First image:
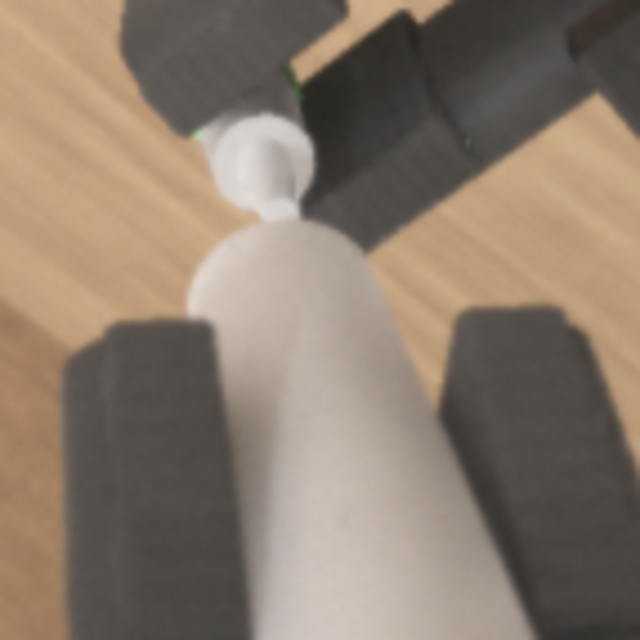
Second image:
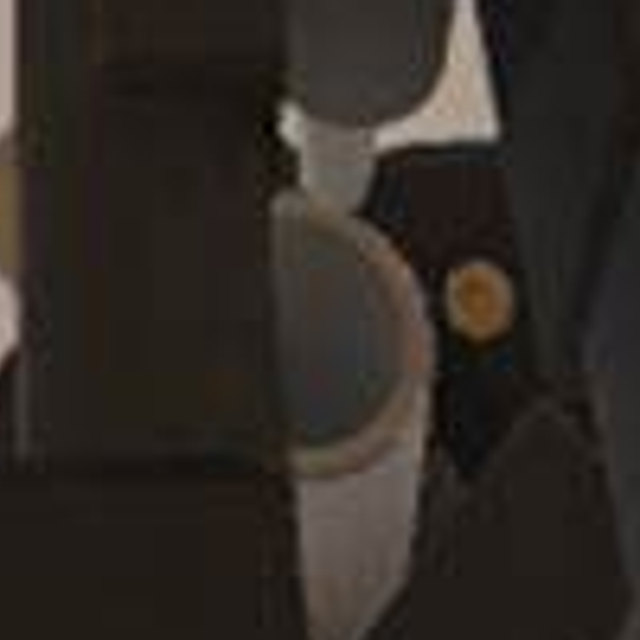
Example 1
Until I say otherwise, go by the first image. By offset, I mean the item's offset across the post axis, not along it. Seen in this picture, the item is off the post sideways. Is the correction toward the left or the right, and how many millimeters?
Toward the right, 1.8 mm
